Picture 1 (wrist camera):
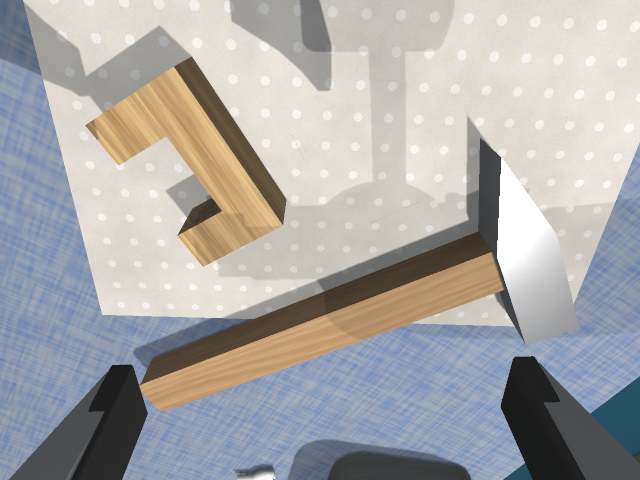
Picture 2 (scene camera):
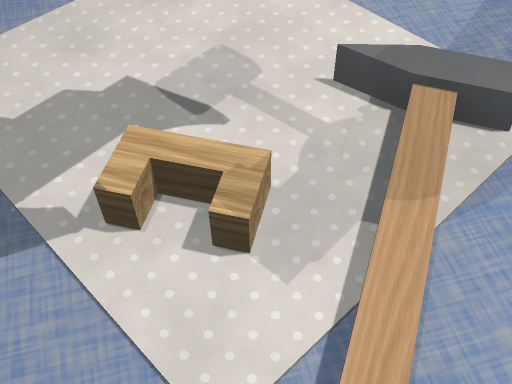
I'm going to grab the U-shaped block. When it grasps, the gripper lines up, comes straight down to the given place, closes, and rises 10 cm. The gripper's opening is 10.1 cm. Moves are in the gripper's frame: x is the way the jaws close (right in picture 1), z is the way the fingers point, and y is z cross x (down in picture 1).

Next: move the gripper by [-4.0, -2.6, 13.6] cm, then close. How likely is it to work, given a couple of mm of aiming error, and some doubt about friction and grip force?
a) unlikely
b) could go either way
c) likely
a
